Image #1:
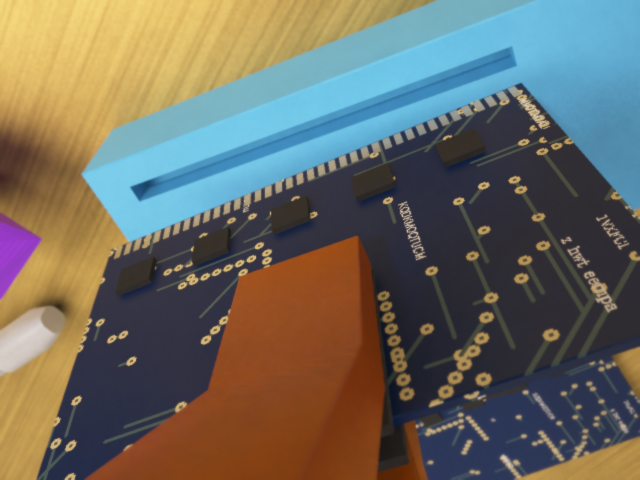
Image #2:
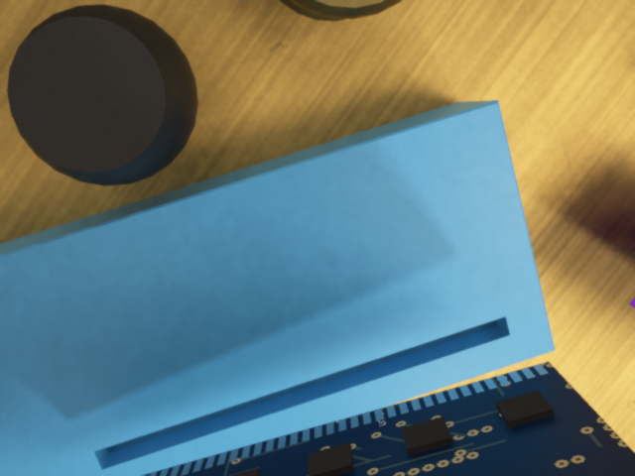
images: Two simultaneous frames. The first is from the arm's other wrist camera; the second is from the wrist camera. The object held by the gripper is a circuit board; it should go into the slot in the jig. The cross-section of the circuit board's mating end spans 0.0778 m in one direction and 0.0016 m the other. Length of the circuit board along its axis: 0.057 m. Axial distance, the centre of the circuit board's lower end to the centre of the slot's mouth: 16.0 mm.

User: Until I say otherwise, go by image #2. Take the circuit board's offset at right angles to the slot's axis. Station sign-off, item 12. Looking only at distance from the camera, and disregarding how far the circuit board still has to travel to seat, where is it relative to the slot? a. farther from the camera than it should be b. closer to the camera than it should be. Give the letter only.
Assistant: b
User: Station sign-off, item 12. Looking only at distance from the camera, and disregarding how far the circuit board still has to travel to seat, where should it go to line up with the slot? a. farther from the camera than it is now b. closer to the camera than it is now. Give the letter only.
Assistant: a
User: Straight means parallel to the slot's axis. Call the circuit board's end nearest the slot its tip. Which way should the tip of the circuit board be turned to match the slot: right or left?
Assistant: Left
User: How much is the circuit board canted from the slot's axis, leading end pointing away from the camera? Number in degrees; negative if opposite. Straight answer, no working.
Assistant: 2
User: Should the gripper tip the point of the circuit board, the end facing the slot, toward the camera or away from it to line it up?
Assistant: Toward the camera
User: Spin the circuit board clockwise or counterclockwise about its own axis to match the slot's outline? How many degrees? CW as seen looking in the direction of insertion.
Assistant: 0 deg
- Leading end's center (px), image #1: (306, 174)
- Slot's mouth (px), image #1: (309, 130)
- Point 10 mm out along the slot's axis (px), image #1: (306, 154)
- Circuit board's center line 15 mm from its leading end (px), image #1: (311, 221)
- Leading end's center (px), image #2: (314, 431)
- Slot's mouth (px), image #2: (306, 392)
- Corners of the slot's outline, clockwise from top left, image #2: (94, 451), (505, 316), (510, 335), (101, 469)
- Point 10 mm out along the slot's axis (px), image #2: (311, 417)
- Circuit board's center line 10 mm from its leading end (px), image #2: (313, 464)
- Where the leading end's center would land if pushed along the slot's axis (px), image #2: (305, 389)
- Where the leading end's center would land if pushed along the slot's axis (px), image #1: (310, 133)
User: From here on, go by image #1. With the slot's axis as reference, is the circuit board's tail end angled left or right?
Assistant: Right
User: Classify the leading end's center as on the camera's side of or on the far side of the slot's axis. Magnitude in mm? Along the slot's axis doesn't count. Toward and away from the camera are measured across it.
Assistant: 0.6 mm to the far side
